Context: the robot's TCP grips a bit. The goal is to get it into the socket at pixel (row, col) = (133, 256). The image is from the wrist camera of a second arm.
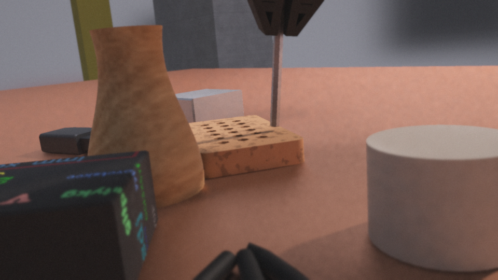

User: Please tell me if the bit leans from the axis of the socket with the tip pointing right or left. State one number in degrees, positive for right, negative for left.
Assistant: -6

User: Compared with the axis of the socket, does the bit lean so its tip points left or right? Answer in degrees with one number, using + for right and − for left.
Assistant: -6

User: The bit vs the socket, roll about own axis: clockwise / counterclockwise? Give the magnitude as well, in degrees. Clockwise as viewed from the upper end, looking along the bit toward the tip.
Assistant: Can't tell exactly from this view: somewhere between 25° clockwise and 24° counterclockwise. I'd look again from closer, or from another side.

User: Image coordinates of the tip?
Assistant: (274, 126)

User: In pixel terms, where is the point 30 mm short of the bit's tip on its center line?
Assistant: (277, 53)

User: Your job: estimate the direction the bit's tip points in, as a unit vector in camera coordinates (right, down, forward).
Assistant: [-0.03, 0.98, 0.20]

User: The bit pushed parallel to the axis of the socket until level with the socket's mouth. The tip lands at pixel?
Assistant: (274, 130)
